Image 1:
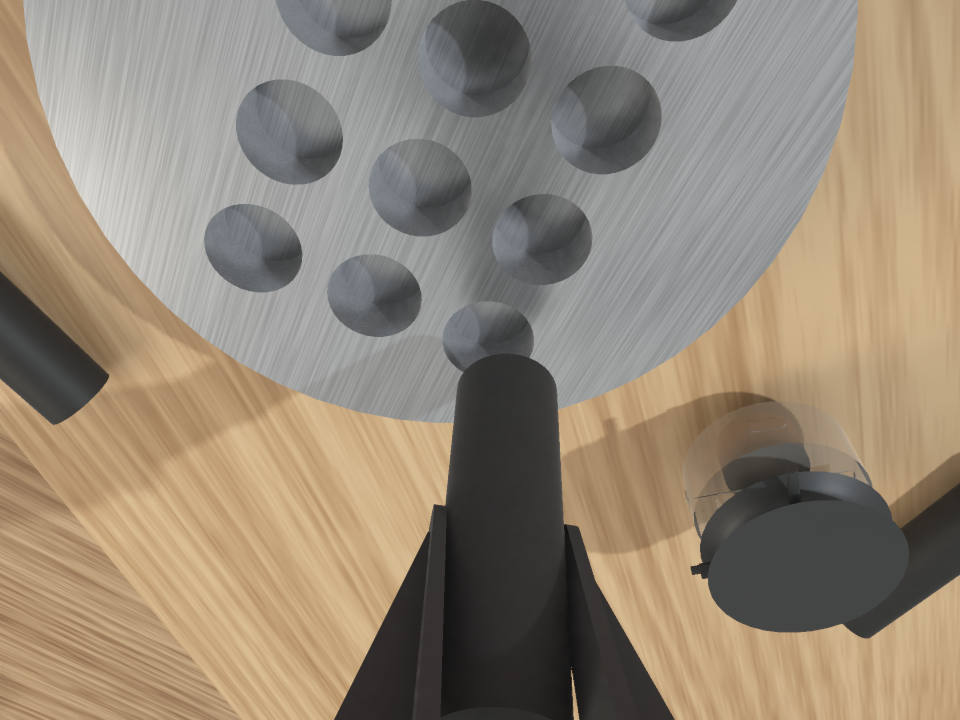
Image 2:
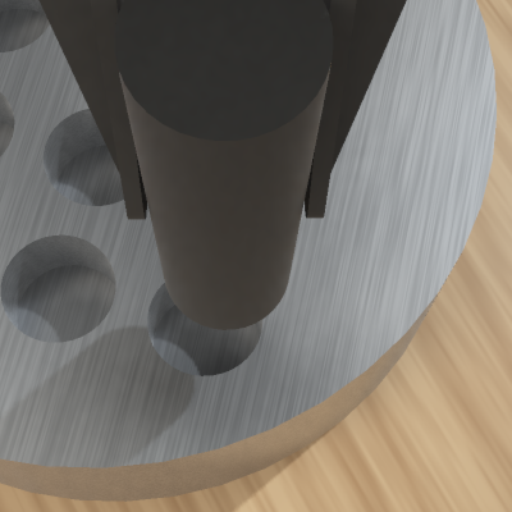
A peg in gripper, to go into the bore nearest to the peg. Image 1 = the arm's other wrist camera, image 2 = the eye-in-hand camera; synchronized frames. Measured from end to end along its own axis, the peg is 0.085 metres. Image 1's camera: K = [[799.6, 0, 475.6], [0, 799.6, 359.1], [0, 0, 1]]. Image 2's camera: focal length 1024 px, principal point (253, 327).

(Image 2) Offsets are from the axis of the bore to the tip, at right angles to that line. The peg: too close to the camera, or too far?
Too far

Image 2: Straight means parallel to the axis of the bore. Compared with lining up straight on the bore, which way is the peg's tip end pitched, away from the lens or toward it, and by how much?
Away from the lens, 4°

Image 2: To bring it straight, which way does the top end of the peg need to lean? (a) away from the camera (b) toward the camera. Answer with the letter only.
a

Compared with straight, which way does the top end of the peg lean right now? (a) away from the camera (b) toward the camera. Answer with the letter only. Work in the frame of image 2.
b

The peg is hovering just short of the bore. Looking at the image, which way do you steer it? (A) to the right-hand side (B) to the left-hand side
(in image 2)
B

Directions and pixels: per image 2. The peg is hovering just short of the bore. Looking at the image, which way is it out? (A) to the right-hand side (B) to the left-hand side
A
